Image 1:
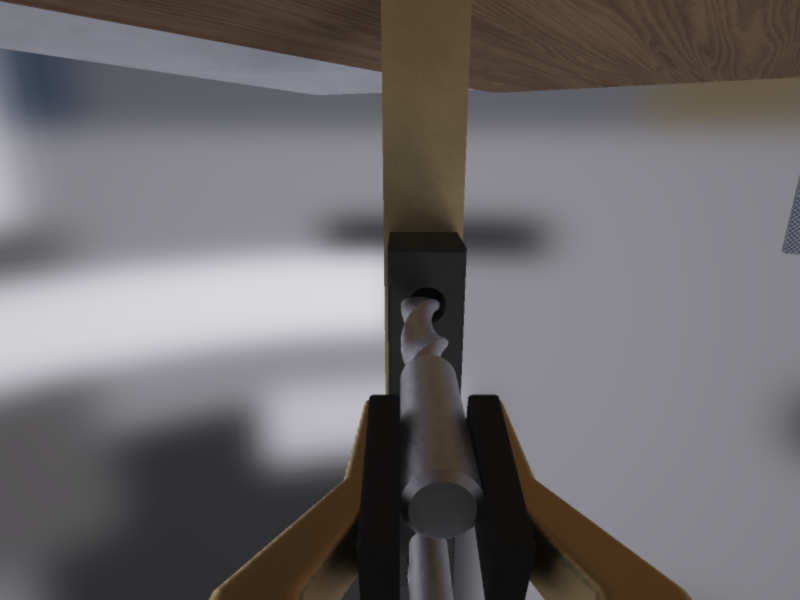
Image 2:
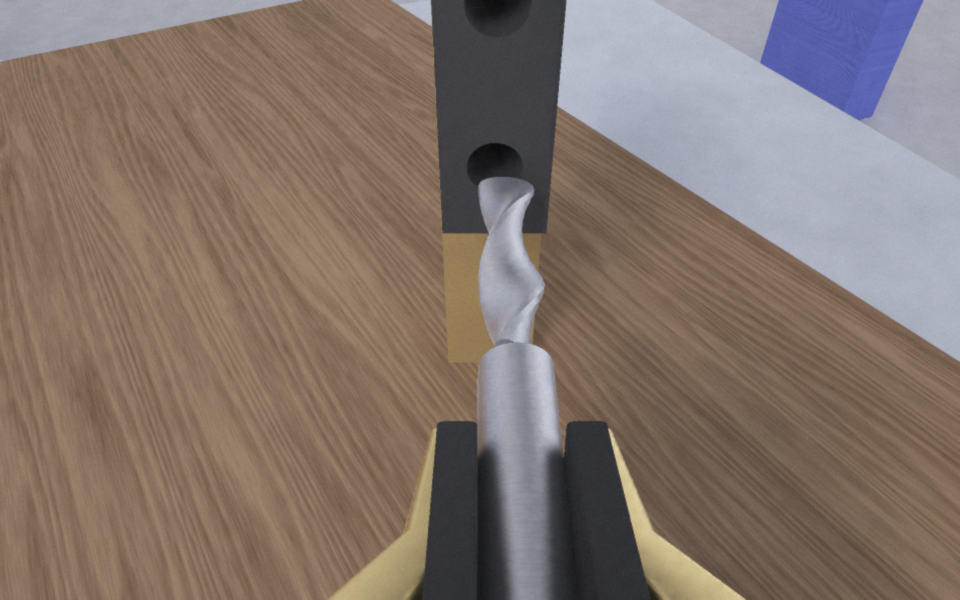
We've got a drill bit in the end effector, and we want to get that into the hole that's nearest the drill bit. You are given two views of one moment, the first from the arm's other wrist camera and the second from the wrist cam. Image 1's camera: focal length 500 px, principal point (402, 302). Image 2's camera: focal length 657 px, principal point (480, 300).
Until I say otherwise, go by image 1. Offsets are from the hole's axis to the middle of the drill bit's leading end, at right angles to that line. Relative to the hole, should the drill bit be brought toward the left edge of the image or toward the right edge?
It should be brought toward the right edge.
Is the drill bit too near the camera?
Yes
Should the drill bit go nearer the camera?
No
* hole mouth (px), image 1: (427, 305)
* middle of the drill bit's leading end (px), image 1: (420, 305)
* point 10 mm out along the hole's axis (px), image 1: (428, 316)
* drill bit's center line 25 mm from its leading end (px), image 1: (423, 337)
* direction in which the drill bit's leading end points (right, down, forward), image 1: [0.00, -0.31, 0.95]
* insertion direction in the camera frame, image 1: [0.00, -0.31, 0.95]
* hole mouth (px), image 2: (494, 168)
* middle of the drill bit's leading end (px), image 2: (506, 187)
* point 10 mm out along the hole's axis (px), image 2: (495, 195)
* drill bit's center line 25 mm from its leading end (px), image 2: (510, 268)
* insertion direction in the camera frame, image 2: [0.00, -0.68, 0.73]
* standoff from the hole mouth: 5 mm
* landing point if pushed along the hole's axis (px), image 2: (505, 175)
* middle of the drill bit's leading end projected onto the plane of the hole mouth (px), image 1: (419, 300)
